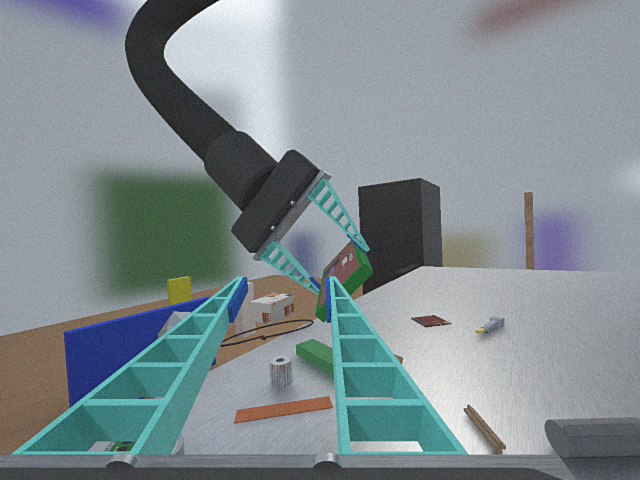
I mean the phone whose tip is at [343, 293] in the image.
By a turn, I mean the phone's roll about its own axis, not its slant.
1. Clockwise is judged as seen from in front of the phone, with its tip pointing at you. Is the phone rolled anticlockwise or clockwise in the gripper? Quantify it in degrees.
clockwise, 2.2°
